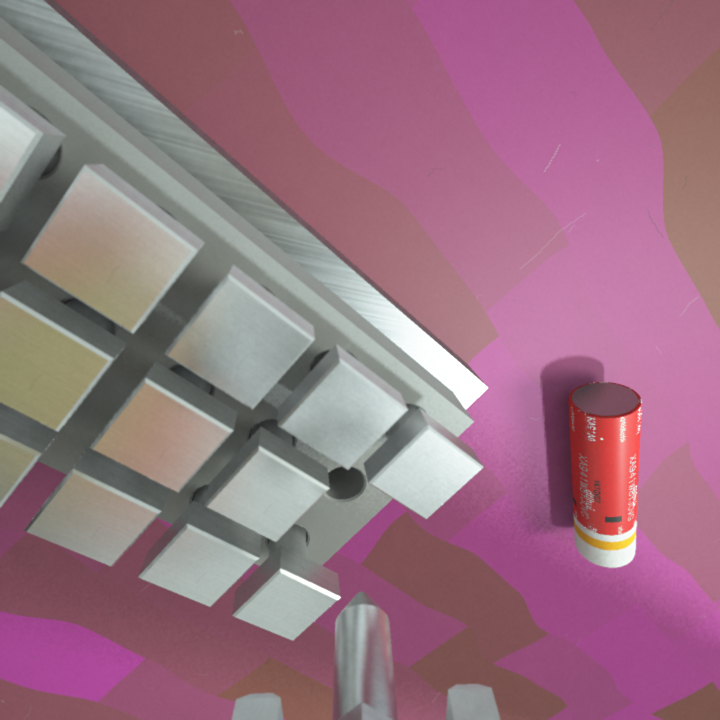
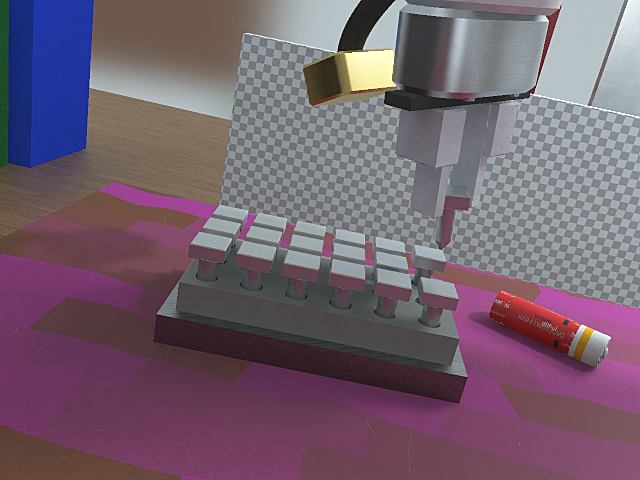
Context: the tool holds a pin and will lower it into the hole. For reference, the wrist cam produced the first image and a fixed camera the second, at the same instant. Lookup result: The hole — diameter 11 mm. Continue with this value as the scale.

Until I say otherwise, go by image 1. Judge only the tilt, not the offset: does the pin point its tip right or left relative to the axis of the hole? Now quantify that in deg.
7 deg right
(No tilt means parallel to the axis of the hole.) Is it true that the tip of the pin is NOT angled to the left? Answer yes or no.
yes
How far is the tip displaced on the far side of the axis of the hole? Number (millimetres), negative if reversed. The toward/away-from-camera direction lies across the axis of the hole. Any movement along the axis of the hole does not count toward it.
0
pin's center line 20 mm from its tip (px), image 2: x=446, y=213
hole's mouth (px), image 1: x=343, y=484
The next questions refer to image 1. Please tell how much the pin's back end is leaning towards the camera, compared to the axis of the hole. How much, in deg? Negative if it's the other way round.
3
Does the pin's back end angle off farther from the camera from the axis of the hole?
no
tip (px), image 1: x=361, y=595
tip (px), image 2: x=440, y=248
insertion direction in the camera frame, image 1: [-0.15, -0.41, 0.90]
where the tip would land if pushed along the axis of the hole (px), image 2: x=425, y=301
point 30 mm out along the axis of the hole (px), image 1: x=360, y=584
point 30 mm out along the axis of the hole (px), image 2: x=438, y=252
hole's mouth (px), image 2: x=424, y=301
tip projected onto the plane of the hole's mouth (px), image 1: x=344, y=486
